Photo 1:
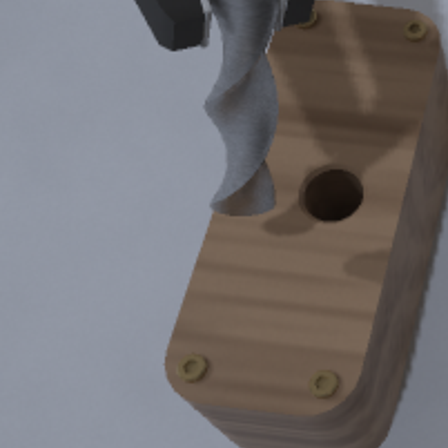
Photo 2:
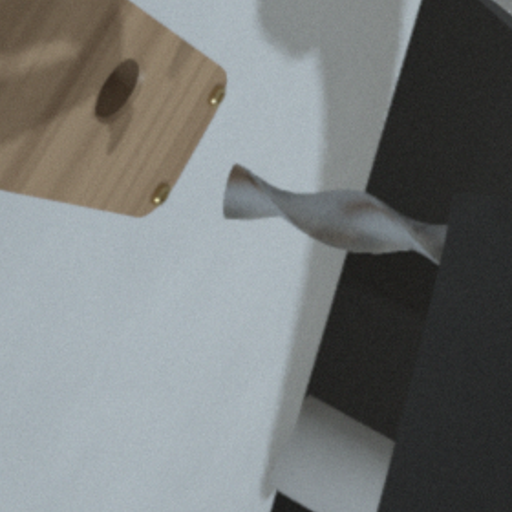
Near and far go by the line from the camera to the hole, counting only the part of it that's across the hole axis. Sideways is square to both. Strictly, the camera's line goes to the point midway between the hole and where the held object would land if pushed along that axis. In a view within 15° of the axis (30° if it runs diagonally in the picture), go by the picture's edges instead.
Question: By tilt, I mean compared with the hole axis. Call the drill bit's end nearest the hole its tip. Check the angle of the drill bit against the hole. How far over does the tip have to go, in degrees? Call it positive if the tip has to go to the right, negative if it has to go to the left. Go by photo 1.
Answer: +16°
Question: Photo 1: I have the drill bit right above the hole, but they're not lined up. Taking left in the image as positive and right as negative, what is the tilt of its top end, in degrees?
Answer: -16°
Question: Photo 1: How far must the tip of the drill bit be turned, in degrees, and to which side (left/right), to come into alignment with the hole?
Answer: 16 degrees, right
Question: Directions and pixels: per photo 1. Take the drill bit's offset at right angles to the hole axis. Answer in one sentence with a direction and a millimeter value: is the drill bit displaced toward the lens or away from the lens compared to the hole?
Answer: It is displaced 6.4 mm toward the lens.
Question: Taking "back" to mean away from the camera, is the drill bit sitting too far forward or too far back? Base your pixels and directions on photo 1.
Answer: too far forward
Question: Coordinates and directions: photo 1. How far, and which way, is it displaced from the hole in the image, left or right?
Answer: 13.8 mm left
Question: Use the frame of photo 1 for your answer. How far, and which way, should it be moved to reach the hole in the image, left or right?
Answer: 13.8 mm right
